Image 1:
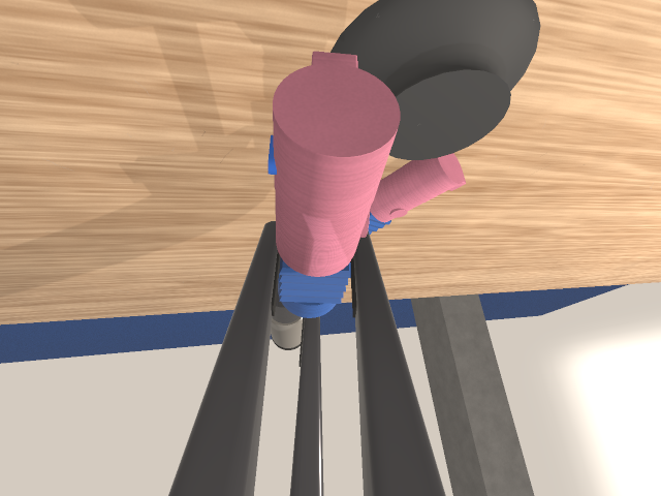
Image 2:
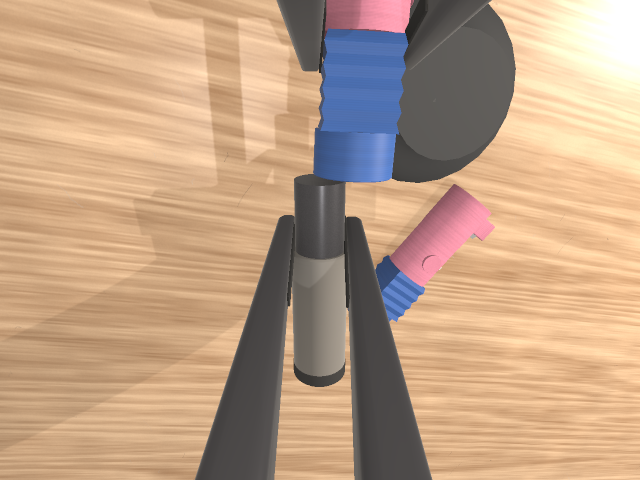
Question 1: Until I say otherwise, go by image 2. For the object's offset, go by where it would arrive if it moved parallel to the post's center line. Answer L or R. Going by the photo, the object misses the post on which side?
R

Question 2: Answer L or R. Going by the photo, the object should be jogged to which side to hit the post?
L

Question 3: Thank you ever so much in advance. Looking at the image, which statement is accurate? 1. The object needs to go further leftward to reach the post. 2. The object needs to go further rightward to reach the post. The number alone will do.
1

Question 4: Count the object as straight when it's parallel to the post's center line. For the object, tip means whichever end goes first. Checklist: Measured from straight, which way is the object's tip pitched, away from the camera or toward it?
The tip is pitched 3° toward the camera.

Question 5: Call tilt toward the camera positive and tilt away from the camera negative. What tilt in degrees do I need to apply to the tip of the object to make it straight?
-3°

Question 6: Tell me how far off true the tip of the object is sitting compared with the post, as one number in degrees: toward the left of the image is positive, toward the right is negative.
2°

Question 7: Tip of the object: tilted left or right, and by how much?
Left by 2°

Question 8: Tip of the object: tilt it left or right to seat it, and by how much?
Right by 2°
